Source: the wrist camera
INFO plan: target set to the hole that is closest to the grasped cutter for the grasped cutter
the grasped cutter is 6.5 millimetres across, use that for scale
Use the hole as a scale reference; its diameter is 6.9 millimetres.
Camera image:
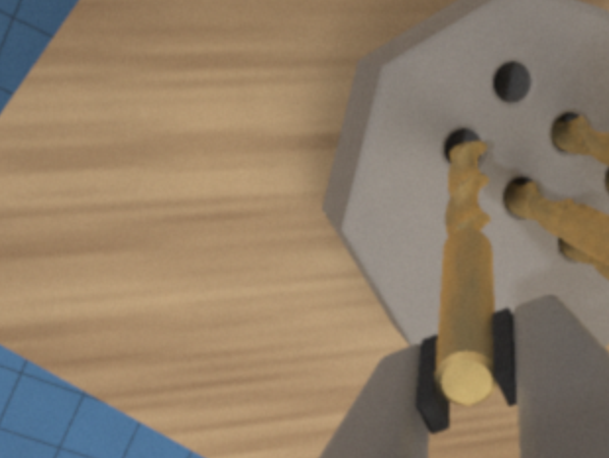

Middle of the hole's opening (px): (464, 149)
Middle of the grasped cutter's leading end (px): (468, 150)
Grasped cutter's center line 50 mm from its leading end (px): (467, 274)
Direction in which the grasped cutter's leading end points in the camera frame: [0.00, -0.49, 0.87]
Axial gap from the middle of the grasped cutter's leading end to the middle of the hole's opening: 2.3 mm
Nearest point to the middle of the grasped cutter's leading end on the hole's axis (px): (468, 151)
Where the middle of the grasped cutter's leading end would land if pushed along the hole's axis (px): (464, 148)
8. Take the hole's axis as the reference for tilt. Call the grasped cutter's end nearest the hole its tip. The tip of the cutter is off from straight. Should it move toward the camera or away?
toward
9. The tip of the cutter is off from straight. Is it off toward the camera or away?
away
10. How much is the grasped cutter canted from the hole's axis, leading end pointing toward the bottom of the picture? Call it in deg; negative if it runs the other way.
-16
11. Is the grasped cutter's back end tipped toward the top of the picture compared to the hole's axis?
No
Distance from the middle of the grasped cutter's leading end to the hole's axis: 0.1 mm
